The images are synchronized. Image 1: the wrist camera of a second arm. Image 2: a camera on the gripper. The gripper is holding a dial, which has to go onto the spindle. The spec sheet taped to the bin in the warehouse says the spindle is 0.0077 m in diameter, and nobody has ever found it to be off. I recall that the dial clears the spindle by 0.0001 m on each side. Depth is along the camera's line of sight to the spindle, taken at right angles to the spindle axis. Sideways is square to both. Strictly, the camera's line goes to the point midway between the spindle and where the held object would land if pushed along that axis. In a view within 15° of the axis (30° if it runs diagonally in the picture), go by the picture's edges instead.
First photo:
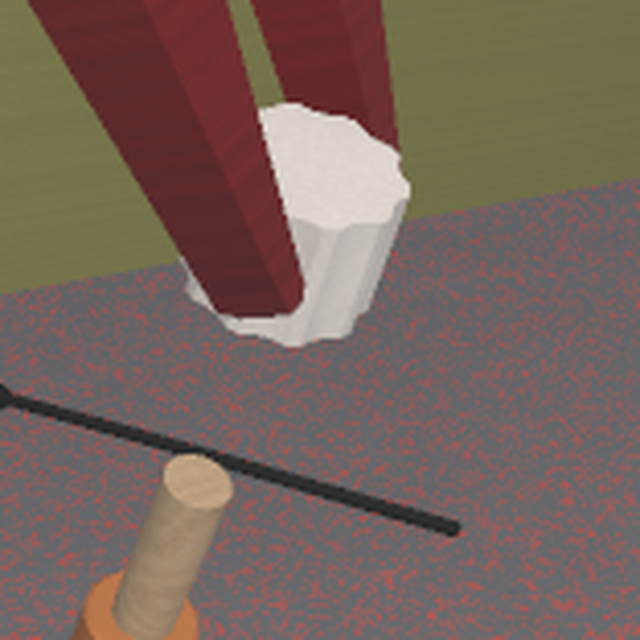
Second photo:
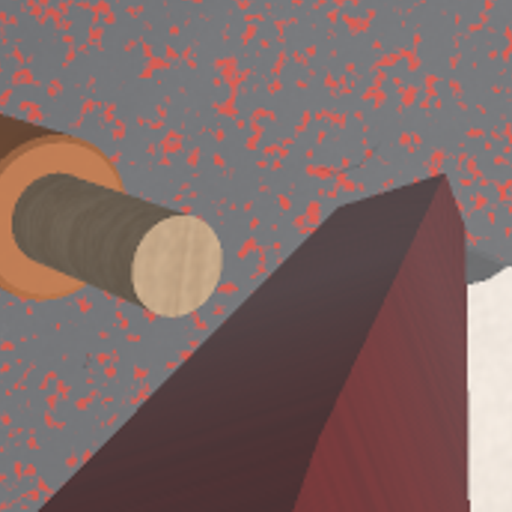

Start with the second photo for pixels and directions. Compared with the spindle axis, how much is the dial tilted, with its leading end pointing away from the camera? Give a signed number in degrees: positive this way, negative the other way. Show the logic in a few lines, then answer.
Leading end at (384, 365)
10 mm back along its center line: (459, 404)
If it were straight, that would be at (467, 398)
The difference has a component of 5.4 px nearer to the camera
At about 12.8 px/mm, that's 5.4 / 12.8 = 0.4 mm
Its tail end leans asin(0.4 / 10) = 2° that way, so its leading end points further from the camera
Answer: 2

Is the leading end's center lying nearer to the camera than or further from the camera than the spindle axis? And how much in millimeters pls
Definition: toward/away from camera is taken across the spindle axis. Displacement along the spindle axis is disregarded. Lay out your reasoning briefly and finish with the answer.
The second photo: leading end at (384, 365), spindle at (177, 266)
The first photo: leading end at (274, 280), spindle at (198, 481)
Let g be the gap along the axis, d the offset away from the second photo's camera, and s the offset downward in the second photo
s ≈ 1.2 mm
In the second photo it looks 15.3 mm out along the axis: 0.48 g + 0.88 d - 0.01 s = 15.3
In the first photo it looks 20.3 mm out along the axis: 0.71 g - 0.61 d - 0.35 s = 20.3
Solving: g = 30.1 mm, d = 1.0 mm
Answer: further, 1.0 mm

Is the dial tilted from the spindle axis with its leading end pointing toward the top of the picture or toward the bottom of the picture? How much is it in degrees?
up, 3 degrees
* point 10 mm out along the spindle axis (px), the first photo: (224, 417)
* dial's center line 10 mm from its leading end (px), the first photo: (300, 196)
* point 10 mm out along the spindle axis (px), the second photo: (238, 289)
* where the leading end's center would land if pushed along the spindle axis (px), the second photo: (181, 284)
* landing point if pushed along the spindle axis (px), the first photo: (189, 487)
